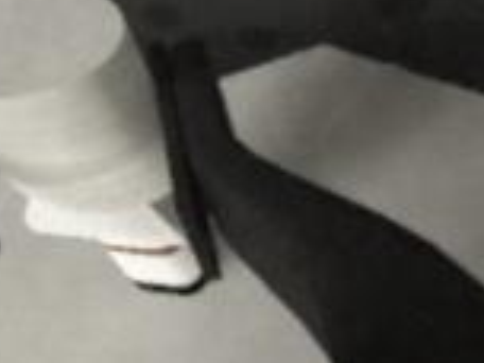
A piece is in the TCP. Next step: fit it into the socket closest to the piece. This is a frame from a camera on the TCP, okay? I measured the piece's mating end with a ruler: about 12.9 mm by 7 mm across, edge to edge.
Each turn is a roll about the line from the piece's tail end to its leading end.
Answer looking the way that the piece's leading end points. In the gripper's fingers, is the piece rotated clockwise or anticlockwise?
Clockwise
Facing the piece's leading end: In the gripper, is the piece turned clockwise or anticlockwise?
Anticlockwise
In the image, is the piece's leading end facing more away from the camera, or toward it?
Away
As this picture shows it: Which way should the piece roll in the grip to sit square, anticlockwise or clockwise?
Anticlockwise
